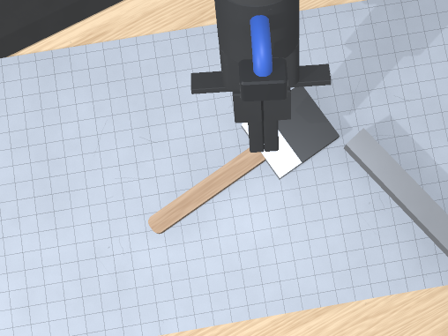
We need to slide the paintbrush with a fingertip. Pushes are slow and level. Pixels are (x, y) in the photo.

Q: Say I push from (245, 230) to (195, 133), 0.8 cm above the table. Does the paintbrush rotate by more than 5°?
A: Yes.
